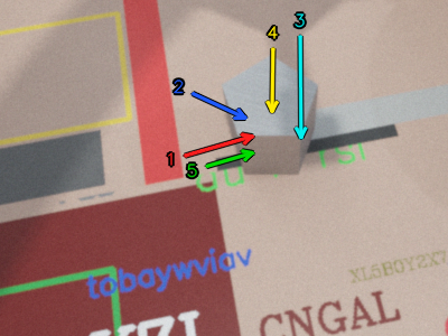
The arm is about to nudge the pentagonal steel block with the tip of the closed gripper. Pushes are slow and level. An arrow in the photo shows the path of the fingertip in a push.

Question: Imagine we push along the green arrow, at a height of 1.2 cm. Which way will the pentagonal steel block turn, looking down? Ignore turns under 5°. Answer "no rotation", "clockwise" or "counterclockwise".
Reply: counterclockwise
